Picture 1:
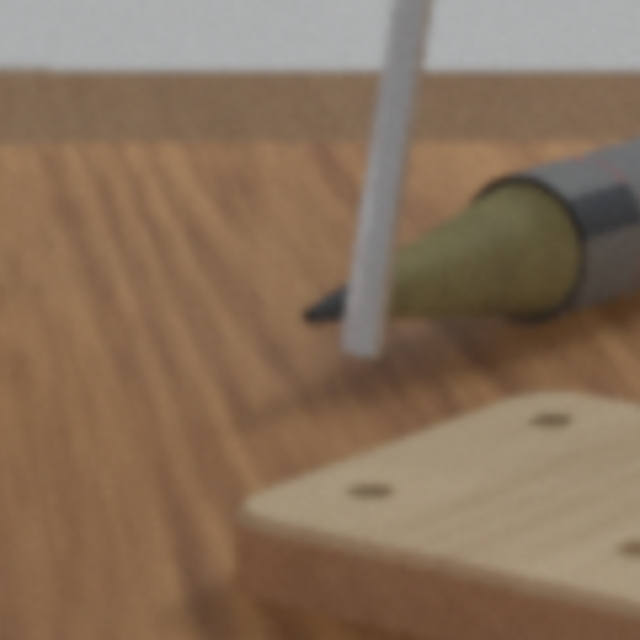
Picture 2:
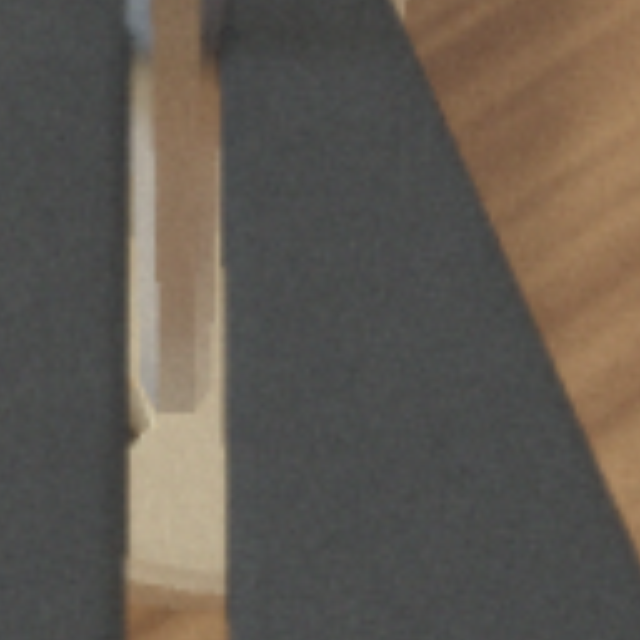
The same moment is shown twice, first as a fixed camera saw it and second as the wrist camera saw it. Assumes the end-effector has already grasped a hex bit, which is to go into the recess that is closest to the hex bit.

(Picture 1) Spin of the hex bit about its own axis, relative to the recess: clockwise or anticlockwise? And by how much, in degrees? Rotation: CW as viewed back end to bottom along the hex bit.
anticlockwise, 9 degrees
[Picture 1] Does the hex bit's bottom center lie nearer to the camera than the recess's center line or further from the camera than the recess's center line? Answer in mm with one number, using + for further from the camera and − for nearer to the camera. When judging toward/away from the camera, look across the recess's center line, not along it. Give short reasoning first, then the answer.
Picture 1: bottom at (360, 355), recess at (369, 490)
Picture 2: bottom at (176, 384), recess at (110, 415)
Let g be the gap along the axis, d the offset away from picture 1's camera, and s the offset to the right in picture 1
s ≈ -1.1 mm
In picture 1 it looks 11.4 mm out along the axis: 0.96 g + 0.29 d = 11.4
In picture 2 it looks 3.3 mm out along the axis: 0.26 g - 0.91 d + 0.32 s = 3.3
Solving: g = 12.0 mm, d = -0.6 mm
=> -0.6
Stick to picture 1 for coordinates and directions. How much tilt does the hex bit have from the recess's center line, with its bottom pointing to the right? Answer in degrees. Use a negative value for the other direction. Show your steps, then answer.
Bottom at (360, 355)
30 mm back along its center line: (412, 5)
If it were straight, that would be at (369, 6)
The difference has a component of 43.6 px to the right
At about 11.95 px/mm, that's 43.6 / 11.95 = 3.6 mm
Its back end leans asin(3.6 / 30) = 7° that way, so its bottom points to the left
=> -7
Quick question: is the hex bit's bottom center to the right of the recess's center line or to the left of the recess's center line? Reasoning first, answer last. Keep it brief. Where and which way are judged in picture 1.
Bottom at (360, 355), recess at (369, 490)
Gap along the axis ≈ 12.1 mm
Pushed straight in, it lands at (356, 492)
Its miss has a component of 13.4 px to the left
Scale that way ≈ 11.75 px/mm
Offset = 13.4 / 11.75 = 1.1 mm
=> left
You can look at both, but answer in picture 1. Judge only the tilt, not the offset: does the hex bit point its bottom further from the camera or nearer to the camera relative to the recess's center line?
nearer
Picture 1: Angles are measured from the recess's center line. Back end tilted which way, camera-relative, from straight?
Away from the camera.
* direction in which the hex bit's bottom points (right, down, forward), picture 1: [-0.15, 0.99, 0.00]
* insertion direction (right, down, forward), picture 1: [-0.06, 0.98, 0.19]
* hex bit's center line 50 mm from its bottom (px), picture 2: (175, 82)
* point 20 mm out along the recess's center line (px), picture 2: (188, 335)
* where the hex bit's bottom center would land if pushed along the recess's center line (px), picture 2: (129, 430)
